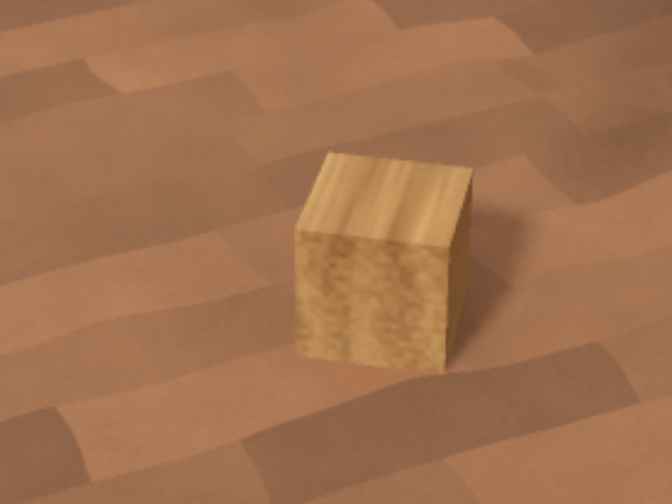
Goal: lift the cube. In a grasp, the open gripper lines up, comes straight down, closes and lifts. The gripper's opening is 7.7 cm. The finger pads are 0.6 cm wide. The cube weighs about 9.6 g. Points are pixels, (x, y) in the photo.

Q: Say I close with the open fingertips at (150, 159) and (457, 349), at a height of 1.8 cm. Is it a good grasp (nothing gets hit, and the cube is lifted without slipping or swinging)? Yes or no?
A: No
